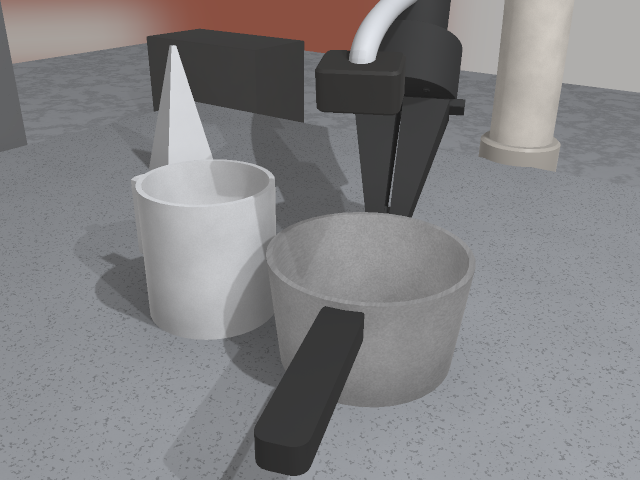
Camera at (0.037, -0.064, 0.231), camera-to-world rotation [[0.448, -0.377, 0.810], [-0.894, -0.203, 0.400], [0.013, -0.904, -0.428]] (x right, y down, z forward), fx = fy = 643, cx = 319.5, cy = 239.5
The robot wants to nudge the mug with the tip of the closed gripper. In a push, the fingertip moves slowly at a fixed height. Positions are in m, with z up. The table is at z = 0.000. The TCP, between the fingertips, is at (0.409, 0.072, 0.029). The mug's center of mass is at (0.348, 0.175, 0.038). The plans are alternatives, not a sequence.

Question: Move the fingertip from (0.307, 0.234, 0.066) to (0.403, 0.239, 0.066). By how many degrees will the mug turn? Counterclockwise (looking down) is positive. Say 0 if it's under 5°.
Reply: -33

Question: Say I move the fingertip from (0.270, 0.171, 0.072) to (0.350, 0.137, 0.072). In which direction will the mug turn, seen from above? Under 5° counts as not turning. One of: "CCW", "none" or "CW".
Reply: CCW

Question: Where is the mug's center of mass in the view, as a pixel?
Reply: (205, 252)

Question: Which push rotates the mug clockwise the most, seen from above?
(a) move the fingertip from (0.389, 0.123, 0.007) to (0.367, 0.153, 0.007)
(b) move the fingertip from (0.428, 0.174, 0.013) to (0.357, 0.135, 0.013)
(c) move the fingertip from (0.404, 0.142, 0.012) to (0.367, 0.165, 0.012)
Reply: (b)
